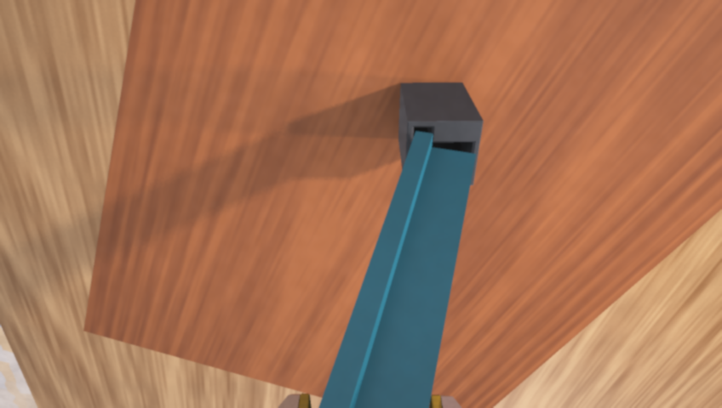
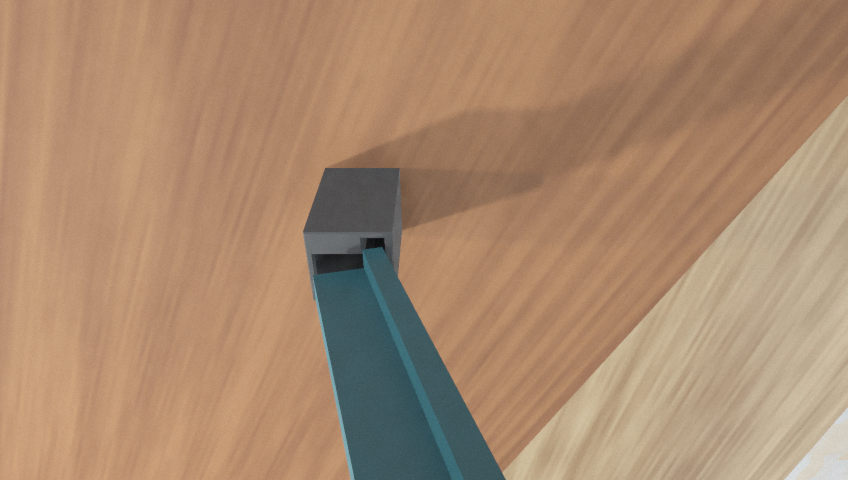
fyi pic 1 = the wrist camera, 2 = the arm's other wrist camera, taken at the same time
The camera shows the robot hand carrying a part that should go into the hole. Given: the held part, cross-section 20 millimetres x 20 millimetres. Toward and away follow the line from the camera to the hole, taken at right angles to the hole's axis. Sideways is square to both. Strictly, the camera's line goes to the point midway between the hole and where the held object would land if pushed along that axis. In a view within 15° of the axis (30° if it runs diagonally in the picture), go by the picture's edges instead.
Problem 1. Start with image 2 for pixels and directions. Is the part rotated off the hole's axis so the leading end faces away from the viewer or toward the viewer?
away
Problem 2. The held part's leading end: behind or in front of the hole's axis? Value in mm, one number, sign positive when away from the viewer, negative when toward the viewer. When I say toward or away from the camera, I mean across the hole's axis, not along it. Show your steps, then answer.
Image 2: leading end at (349, 282), hole at (350, 268)
Image 1: leading end at (444, 157), hole at (442, 155)
Let g be the gap along the axis, d the offset away from image 2's camera, and s the offset to the right in image 2
s ≈ 0.3 mm
In image 2 it looks 4.0 mm out along the axis: 0.61 g + 0.79 d = 4.0
In image 1 it looks 0.9 mm out along the axis: 0.48 g - 0.73 d - 0.48 s = 0.9
Solving: g = 4.5 mm, d = 1.6 mm
=> 1.6
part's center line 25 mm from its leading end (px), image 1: (430, 209)
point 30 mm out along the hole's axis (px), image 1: (456, 203)
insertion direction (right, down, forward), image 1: [0.02, -0.56, 0.83]
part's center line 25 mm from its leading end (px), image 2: (363, 324)
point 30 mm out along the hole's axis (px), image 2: (336, 341)
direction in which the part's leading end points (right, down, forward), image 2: [-0.26, -0.35, 0.90]
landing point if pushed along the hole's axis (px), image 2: (351, 272)
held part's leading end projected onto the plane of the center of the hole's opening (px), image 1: (442, 151)
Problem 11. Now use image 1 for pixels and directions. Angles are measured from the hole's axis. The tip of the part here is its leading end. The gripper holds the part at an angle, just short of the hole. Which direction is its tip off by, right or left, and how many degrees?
Right, 19 degrees
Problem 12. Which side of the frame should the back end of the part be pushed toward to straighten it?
Right
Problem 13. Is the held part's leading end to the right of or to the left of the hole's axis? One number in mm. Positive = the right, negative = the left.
0.6
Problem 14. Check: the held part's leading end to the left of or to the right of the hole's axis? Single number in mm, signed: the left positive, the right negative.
-0.6
